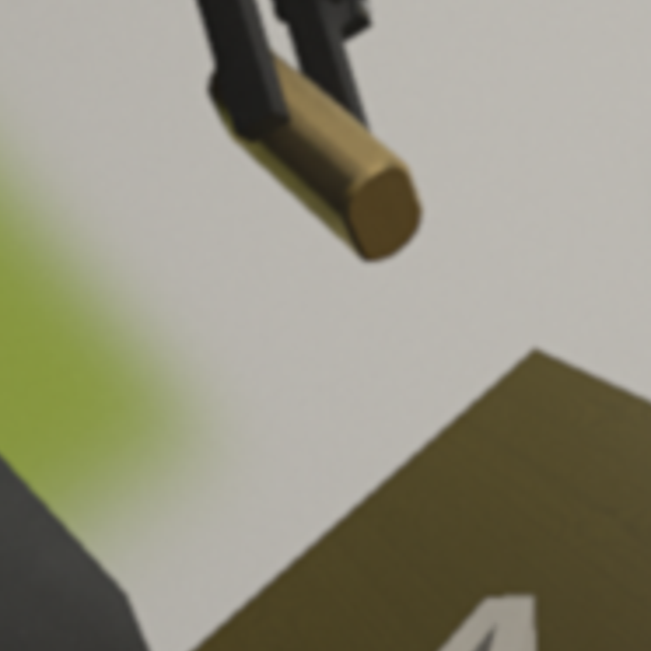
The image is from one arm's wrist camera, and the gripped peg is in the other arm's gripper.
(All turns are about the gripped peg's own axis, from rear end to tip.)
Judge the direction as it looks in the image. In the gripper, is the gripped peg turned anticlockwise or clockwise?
Clockwise

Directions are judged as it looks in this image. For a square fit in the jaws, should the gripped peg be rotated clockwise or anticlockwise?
Anticlockwise

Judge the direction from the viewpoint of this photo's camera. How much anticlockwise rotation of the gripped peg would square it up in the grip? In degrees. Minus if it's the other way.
25
